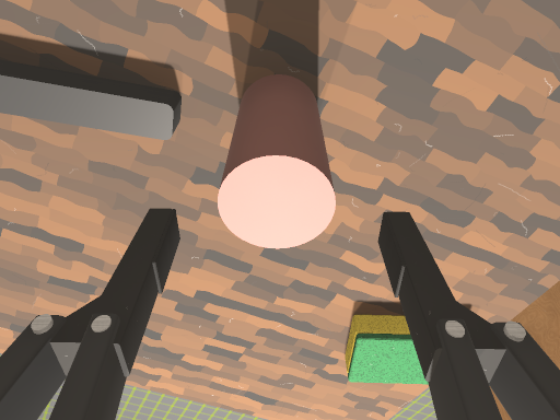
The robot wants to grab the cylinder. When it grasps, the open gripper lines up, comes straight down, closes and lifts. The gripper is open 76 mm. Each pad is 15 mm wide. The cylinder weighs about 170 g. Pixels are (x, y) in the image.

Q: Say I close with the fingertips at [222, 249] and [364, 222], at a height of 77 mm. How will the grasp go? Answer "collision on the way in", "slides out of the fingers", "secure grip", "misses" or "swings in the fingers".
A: misses
